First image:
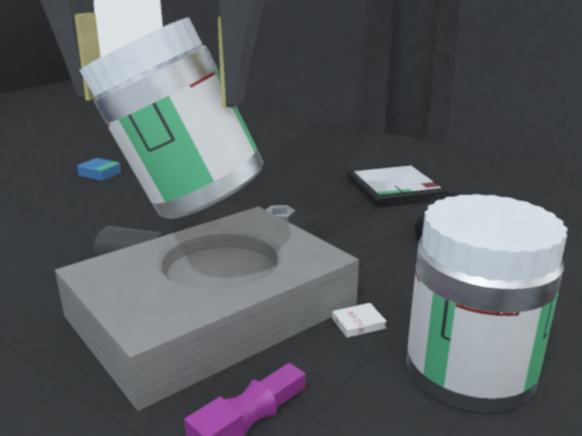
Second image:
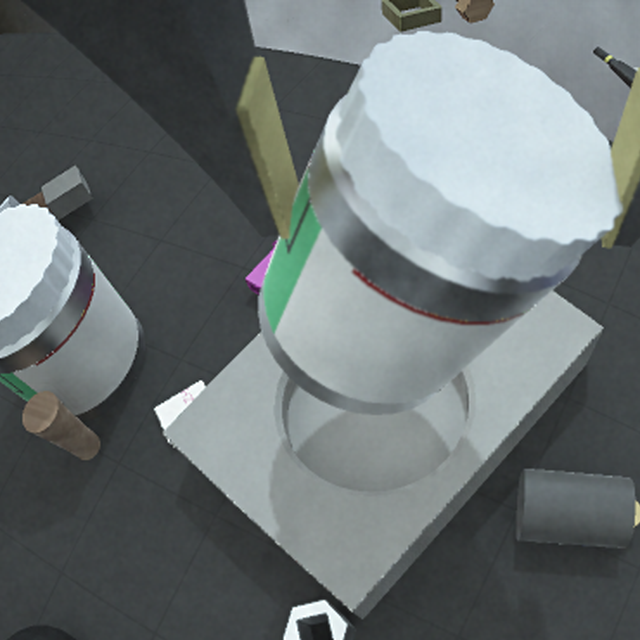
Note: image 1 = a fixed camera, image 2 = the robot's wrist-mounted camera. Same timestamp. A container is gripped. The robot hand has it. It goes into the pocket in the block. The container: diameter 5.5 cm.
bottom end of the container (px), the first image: (212, 190)
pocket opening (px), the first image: (220, 256)
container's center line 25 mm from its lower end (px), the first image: (187, 143)
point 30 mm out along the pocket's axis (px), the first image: (216, 202)
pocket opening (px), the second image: (373, 398)
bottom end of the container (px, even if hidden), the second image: (361, 320)
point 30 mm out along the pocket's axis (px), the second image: (363, 352)
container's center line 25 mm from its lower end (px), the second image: (397, 267)
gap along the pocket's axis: 38.1 mm
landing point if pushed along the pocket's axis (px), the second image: (373, 383)
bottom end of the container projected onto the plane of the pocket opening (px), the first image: (217, 260)
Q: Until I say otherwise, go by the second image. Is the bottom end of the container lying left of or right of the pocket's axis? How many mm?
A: 1.0 mm right
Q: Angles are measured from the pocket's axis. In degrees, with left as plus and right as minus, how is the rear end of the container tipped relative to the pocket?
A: -24°
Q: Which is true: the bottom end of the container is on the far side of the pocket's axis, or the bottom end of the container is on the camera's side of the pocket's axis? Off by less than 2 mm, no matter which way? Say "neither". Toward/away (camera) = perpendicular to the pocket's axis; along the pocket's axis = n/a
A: far side
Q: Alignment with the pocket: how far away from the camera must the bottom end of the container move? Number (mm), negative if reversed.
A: -5.0
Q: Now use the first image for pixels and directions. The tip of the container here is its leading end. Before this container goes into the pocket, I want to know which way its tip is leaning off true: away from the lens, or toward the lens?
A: Toward the lens
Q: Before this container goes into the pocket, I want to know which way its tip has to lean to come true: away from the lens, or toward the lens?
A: Away from the lens
